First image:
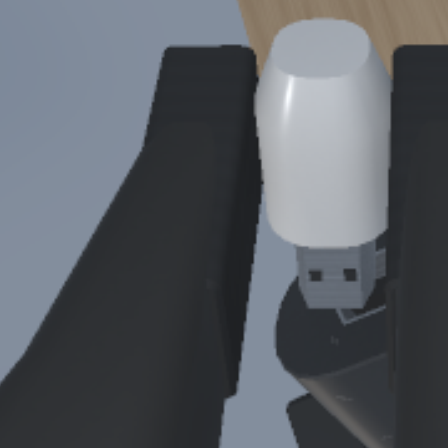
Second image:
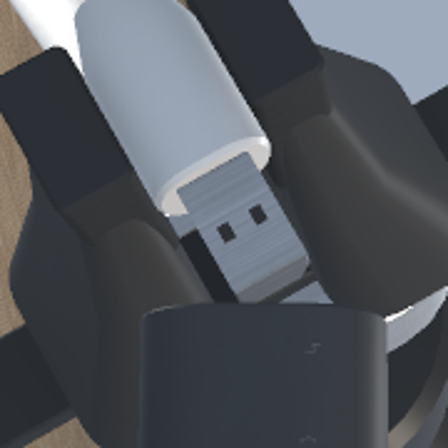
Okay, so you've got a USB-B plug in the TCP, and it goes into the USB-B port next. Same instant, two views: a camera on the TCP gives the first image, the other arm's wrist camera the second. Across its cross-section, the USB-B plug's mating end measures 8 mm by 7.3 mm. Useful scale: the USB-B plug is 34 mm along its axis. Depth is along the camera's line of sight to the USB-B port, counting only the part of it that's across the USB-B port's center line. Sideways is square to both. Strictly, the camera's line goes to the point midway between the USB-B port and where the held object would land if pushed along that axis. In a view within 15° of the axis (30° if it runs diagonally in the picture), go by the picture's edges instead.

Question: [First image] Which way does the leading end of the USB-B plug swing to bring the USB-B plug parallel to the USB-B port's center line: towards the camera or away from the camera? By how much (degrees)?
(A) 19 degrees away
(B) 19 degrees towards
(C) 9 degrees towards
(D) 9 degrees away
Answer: B
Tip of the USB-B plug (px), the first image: [337, 281]
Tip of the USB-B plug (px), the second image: [275, 282]
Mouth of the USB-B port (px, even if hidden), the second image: [258, 319]
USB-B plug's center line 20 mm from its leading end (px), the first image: [328, 150]
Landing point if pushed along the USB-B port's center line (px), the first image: [358, 303]
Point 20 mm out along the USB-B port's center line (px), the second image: [260, 119]

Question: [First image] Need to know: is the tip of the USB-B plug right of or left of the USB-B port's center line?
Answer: Left

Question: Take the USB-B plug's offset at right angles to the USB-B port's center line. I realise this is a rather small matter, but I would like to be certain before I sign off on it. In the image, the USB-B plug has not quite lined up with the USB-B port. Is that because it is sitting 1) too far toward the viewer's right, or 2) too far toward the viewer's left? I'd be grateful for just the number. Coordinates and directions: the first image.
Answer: 2

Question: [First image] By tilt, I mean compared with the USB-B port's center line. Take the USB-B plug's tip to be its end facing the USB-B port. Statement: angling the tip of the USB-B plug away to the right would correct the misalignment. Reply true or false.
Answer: true

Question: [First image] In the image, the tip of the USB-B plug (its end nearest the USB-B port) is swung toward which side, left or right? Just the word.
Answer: left

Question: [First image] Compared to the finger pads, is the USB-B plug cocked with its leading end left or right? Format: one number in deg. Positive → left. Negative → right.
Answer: 0
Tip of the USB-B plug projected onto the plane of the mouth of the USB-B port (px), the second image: [274, 323]
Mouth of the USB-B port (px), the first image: [369, 284]

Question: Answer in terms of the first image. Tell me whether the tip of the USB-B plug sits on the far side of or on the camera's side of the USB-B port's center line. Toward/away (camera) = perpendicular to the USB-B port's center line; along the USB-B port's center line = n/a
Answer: Camera's side

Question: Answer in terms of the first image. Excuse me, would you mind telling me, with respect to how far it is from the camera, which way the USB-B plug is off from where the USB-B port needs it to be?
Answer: Too near the camera
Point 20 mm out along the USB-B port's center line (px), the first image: [265, 173]
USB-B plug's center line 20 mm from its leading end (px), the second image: [177, 114]
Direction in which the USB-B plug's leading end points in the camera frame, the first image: [0.00, 0.78, 0.62]
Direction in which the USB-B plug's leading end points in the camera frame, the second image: [0.50, 0.85, -0.15]

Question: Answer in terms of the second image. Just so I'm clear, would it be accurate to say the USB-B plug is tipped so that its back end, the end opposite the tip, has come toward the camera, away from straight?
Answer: No
